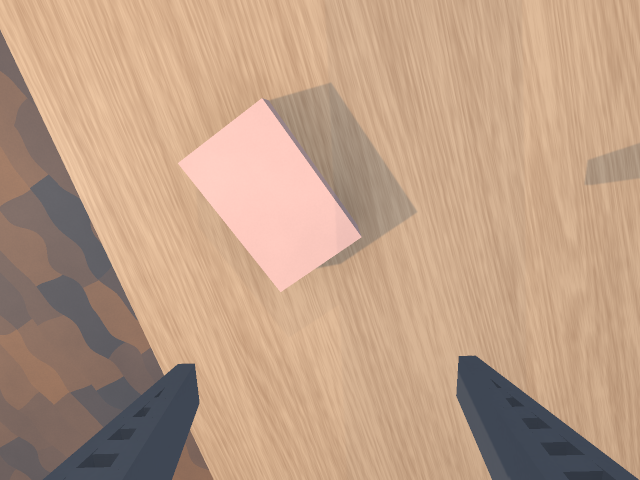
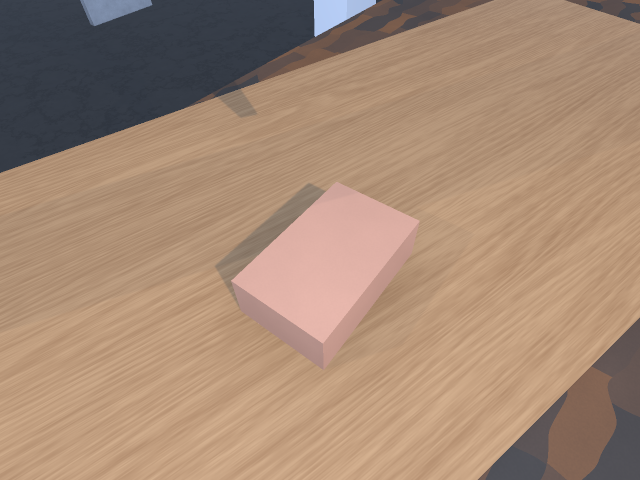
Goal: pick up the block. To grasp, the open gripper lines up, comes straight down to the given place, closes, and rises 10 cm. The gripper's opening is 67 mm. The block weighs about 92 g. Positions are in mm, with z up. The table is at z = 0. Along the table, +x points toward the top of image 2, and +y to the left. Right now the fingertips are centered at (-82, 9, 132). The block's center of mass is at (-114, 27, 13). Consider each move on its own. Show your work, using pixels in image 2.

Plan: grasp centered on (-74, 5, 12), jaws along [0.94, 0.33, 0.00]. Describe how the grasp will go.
Open fingertips: (346, 171) and (397, 252)
Their height above the table: 12 mm
Way in: a finger hits the block at (393, 244).
Answer: A finger hits the block on the way in.

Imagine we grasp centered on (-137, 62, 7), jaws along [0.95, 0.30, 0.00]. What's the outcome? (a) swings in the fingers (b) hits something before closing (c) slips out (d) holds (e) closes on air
Open fingertips: (243, 259) and (273, 383)
Their height above the table: 7 mm
Way in: clear.
The fingers overlap it by 19 mm from their tips.
They meet a corner or a slope.
That's too steep for friction to hold.
Answer: c

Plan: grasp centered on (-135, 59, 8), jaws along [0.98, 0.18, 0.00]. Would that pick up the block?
Open fingertips: (258, 255) and (271, 382)
Their height above the table: 8 mm
Way in: clear.
The fingers overlap it by 18 mm from their tips.
They meet a corner or a slope.
That's too steep for friction to hold.
Answer: No.
